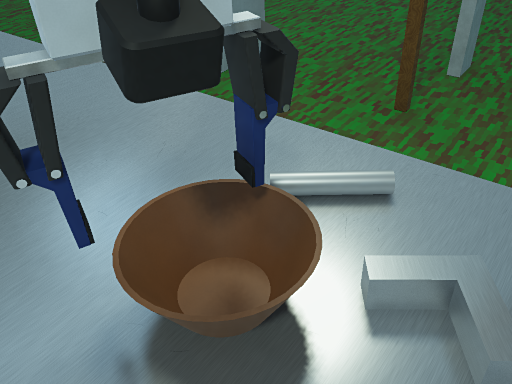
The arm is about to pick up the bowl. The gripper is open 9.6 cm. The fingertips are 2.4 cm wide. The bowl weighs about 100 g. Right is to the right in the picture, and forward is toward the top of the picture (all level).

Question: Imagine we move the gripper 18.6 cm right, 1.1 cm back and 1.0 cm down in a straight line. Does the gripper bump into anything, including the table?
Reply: No.
